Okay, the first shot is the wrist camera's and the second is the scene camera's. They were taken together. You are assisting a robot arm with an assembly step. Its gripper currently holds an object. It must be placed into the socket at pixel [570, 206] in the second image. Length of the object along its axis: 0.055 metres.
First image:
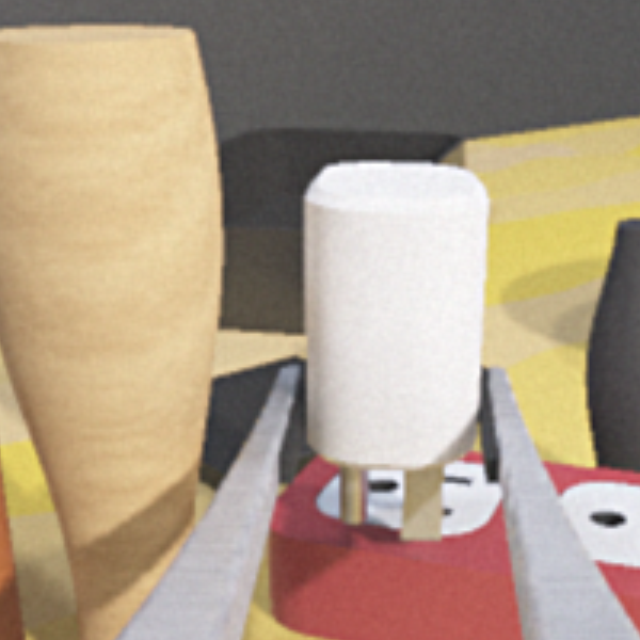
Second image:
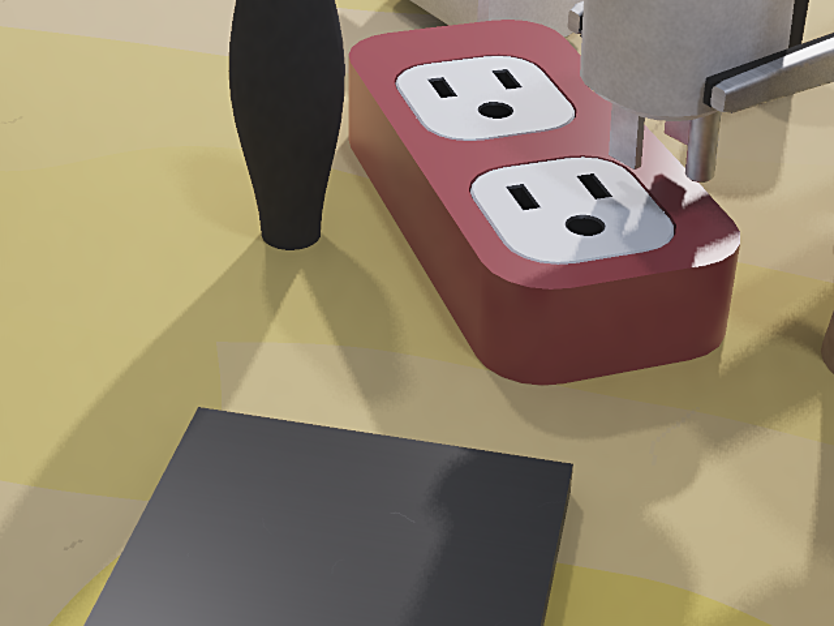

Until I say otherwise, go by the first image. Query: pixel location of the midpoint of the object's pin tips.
x=389, y=520
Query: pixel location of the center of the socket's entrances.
x=413, y=489
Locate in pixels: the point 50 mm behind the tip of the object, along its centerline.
x=397, y=215
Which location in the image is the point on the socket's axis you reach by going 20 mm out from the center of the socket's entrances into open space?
x=413, y=385
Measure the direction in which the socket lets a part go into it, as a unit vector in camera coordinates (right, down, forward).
[0.00, 0.93, 0.36]
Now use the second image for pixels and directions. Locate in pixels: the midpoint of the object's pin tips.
x=674, y=163
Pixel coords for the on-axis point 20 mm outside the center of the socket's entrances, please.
x=580, y=96
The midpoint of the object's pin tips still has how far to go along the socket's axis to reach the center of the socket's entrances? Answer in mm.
3.8 mm
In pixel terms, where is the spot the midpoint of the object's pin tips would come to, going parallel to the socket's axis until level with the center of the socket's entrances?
x=671, y=183
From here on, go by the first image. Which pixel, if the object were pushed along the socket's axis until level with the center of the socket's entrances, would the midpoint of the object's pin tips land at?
x=389, y=541
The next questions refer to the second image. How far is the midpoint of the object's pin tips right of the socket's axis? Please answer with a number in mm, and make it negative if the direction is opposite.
16.0
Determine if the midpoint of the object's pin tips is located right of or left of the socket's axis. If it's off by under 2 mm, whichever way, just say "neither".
right
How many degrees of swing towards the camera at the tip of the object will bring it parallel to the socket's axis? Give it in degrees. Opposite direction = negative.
-0.3
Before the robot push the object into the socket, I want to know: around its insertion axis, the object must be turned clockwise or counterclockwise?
Clockwise
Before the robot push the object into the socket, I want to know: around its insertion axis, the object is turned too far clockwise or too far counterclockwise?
Too far counterclockwise
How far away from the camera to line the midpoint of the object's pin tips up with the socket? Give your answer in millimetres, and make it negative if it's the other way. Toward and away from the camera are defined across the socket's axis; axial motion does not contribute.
-11.0
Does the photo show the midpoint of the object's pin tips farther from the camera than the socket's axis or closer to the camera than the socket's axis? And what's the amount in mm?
farther, 11.0 mm
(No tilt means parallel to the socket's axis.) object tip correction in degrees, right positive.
-2.1
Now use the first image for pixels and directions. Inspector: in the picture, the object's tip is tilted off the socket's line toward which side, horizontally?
Left
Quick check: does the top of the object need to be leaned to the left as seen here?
Yes.
